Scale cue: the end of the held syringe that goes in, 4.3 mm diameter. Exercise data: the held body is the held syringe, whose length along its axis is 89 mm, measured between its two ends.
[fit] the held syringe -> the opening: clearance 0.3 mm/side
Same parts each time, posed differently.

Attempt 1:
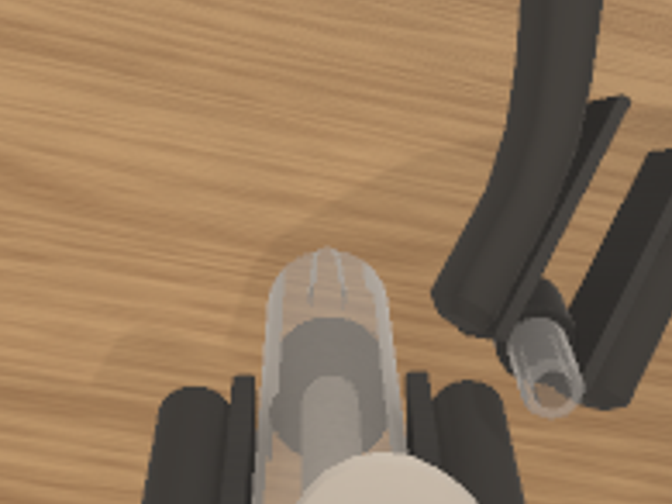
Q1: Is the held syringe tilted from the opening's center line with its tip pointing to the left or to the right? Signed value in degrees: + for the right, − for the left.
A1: -1

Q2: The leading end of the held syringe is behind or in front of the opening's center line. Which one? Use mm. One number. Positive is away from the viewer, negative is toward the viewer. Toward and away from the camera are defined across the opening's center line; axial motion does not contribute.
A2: -21.6

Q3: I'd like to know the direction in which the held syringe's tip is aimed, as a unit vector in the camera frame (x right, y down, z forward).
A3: [-0.02, -0.12, 0.99]

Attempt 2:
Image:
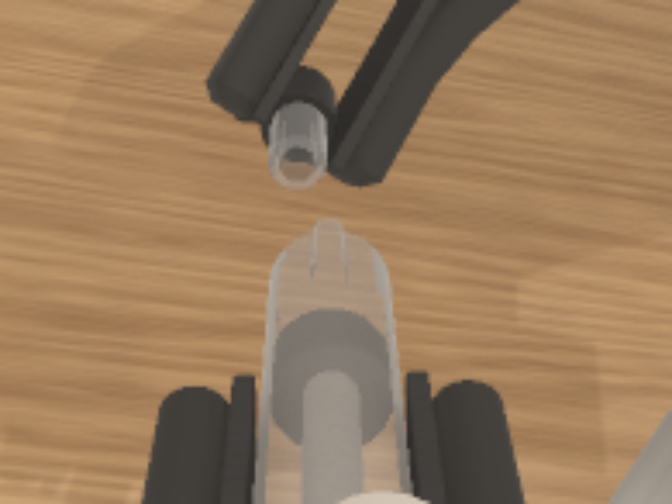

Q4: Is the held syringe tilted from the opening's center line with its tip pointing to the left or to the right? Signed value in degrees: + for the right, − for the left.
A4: 0

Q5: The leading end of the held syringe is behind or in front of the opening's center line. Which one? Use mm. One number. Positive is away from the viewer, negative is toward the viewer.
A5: -0.2

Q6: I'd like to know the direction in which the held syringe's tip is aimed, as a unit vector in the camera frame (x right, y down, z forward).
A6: [-0.01, -0.21, 0.98]

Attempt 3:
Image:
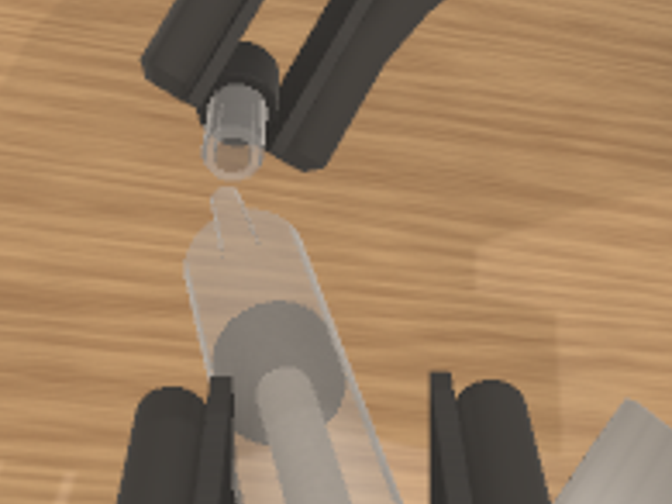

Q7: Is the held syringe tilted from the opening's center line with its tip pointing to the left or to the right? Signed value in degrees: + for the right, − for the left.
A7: -11

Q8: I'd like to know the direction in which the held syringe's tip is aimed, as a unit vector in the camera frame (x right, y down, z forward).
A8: [-0.22, -0.30, 0.93]

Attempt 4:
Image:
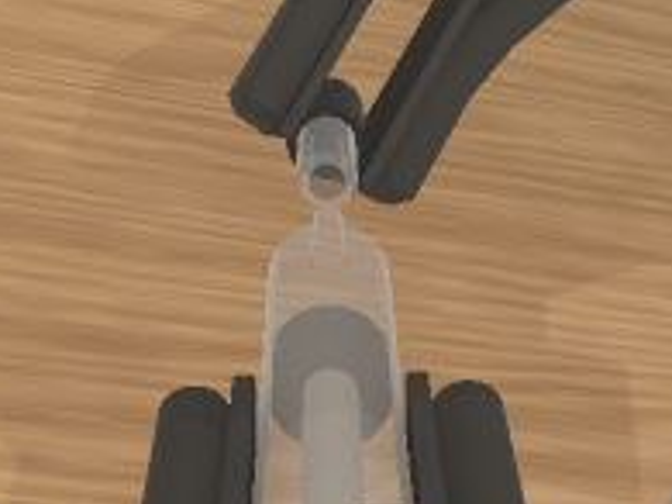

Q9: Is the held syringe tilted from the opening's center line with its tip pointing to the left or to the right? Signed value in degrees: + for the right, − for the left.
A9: 0

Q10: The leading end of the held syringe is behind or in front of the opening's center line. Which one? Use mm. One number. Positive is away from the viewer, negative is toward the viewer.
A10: 0.0

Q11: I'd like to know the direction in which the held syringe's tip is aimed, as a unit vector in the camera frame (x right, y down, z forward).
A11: [-0.02, -0.24, 0.97]

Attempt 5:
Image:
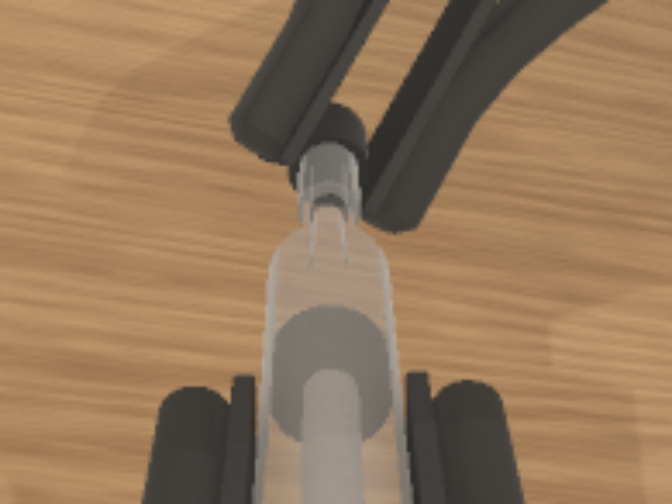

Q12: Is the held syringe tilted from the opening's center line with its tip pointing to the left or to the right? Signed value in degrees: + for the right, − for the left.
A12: 0

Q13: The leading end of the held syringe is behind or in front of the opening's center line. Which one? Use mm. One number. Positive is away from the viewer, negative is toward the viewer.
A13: -2.2

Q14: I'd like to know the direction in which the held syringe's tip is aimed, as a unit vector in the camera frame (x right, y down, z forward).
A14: [-0.02, -0.24, 0.97]

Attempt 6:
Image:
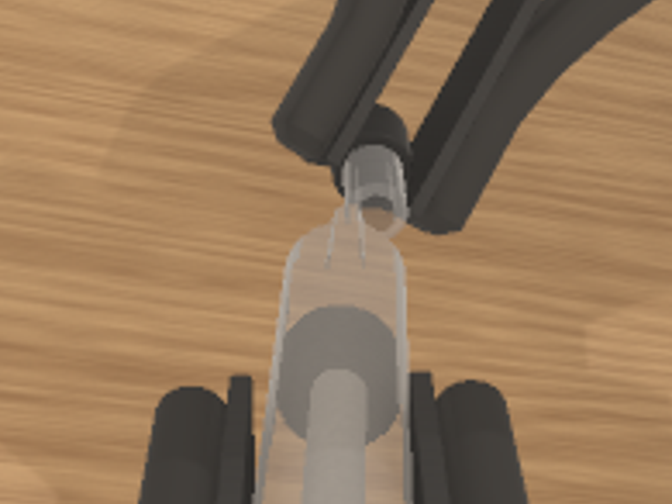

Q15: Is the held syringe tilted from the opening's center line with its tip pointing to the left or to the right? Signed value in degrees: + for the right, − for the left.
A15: +2

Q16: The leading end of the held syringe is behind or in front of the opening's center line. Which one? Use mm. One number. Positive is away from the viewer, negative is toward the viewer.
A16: -2.2

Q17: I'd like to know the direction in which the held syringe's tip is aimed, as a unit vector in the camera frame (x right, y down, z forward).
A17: [0.03, -0.24, 0.97]

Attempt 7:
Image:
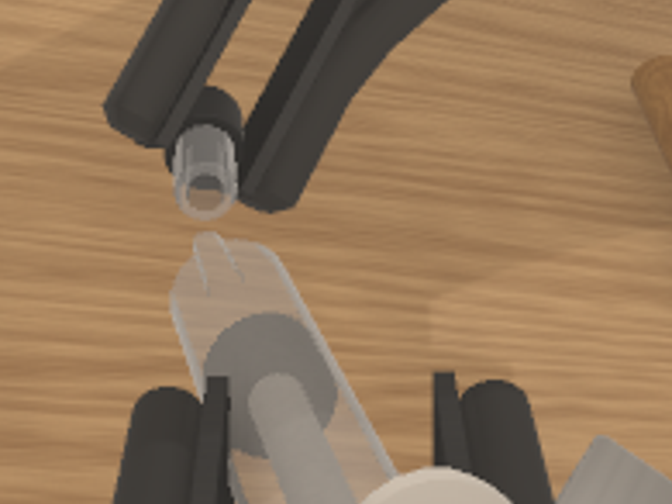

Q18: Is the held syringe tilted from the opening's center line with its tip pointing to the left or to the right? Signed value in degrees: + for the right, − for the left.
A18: -9

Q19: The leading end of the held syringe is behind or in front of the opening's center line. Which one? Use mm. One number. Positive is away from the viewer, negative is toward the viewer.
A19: +2.8

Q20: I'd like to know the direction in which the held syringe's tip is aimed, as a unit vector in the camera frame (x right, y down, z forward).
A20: [-0.26, -0.18, 0.95]

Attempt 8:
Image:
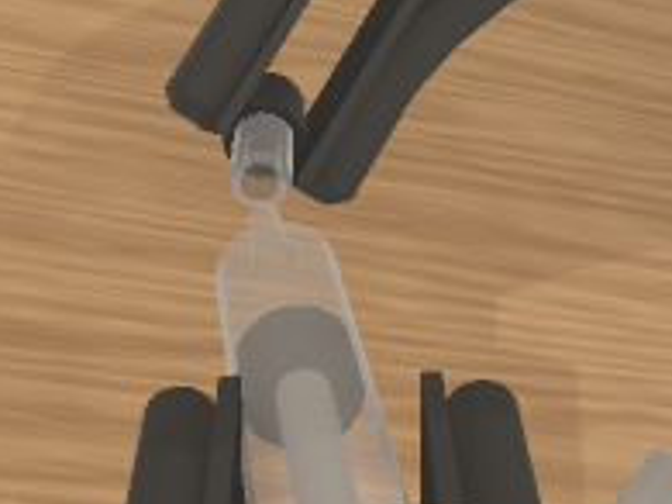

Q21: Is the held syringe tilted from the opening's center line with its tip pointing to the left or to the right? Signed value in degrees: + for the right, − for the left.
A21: -8

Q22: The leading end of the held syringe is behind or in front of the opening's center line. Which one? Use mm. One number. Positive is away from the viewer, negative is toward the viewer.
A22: +1.3

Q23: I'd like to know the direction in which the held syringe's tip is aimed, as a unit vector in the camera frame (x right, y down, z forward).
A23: [-0.15, -0.25, 0.96]
